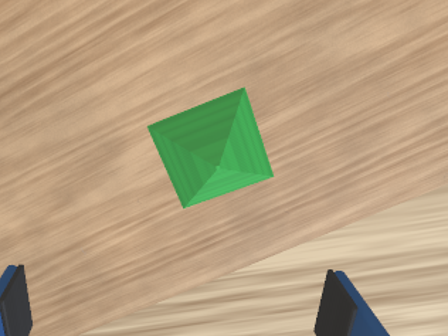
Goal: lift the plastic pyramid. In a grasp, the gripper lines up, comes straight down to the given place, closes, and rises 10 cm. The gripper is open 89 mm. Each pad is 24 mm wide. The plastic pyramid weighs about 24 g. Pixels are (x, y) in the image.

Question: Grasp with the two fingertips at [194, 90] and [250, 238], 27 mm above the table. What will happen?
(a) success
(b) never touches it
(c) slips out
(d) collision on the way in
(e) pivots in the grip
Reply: b
